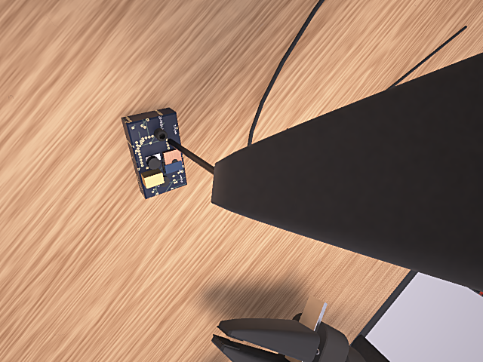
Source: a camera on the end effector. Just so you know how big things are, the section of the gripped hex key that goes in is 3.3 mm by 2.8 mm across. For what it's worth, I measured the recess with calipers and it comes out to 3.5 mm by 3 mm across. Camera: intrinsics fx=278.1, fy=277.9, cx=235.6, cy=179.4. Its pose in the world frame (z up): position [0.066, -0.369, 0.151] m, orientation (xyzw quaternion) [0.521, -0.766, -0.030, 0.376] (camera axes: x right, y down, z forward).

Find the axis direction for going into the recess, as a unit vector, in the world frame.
[0.00, 0.00, -1.00]
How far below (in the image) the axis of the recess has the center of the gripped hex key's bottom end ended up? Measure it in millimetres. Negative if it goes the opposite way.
3
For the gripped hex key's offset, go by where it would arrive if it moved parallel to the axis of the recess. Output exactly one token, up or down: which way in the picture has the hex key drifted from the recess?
down
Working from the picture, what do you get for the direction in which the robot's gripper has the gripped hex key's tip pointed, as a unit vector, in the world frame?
[-0.04, 0.06, -1.00]
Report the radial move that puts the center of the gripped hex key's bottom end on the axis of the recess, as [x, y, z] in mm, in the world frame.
[4.0, 2.6, 0.0]
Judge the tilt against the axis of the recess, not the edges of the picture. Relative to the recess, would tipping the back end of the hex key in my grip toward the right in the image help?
No
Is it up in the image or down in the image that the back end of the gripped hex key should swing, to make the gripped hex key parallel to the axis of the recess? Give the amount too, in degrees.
down, 3°
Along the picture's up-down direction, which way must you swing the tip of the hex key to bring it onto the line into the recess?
Upward
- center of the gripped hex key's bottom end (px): [169, 141]
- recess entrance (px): [162, 136]
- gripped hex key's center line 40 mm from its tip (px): [208, 167]
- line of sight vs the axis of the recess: 28°
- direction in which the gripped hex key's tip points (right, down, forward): [-0.59, -0.38, 0.71]
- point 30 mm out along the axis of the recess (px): [186, 158]
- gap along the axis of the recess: 0 mm
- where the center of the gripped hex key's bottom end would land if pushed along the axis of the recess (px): [169, 140]
